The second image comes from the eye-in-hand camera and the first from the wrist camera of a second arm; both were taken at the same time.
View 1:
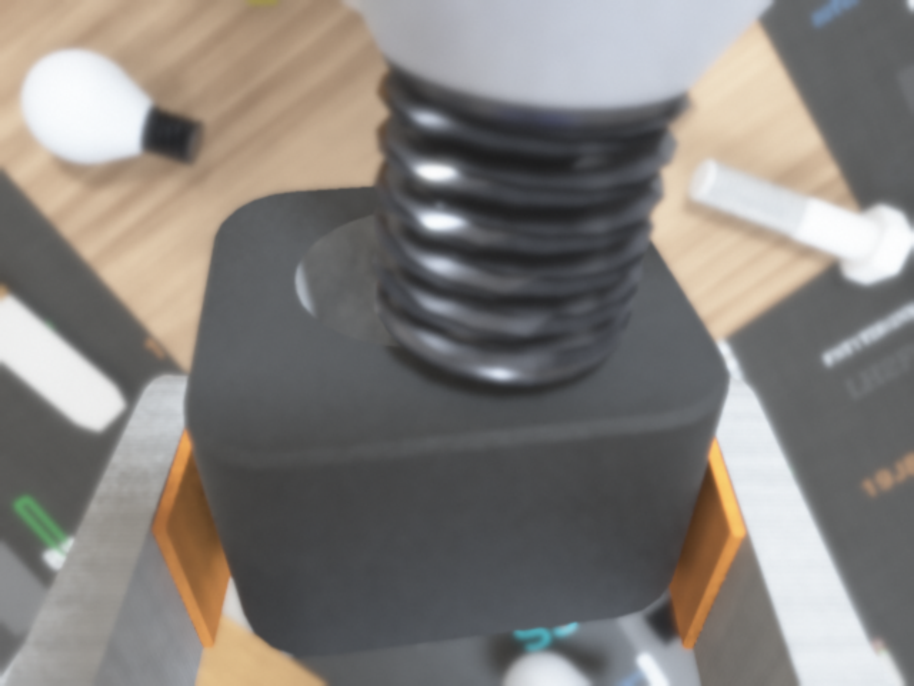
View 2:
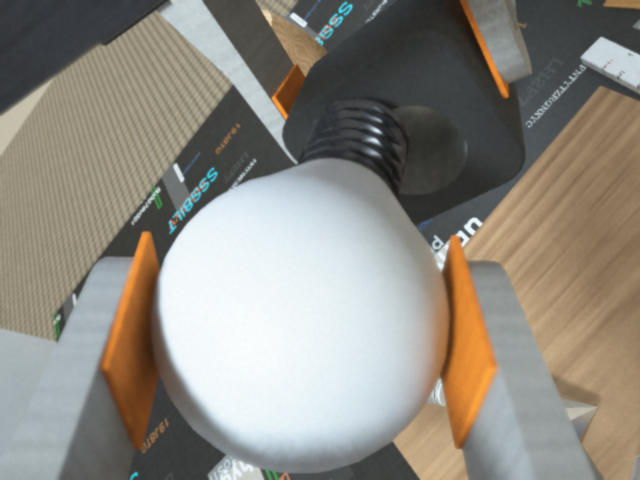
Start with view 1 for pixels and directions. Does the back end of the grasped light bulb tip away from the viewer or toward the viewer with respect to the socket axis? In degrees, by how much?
Away, 1.3 deg
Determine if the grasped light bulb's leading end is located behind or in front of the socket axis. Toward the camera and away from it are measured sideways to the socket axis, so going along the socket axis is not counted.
In front
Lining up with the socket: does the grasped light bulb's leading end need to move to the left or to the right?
Left
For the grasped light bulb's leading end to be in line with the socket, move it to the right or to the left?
Left
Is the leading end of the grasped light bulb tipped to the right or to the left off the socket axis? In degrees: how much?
Left, 4.6 deg
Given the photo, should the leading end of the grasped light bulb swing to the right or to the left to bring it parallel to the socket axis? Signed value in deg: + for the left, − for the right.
-4.6
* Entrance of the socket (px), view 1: [418, 270]
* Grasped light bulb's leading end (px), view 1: [500, 307]
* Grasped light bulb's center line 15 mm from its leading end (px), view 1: [531, 82]
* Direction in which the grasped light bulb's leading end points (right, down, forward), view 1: [-0.08, 0.79, 0.61]
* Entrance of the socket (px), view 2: [413, 153]
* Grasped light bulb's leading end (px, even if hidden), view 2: [361, 138]
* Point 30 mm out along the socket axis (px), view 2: [397, 275]
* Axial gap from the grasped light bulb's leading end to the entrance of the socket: 2.1 mm
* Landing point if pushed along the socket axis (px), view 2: [363, 131]
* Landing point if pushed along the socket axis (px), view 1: [499, 332]
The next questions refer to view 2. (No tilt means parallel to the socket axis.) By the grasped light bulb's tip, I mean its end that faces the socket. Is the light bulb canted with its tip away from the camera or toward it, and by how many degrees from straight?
Tip toward the camera, 3.8°
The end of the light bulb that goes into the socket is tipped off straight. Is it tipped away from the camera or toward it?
toward
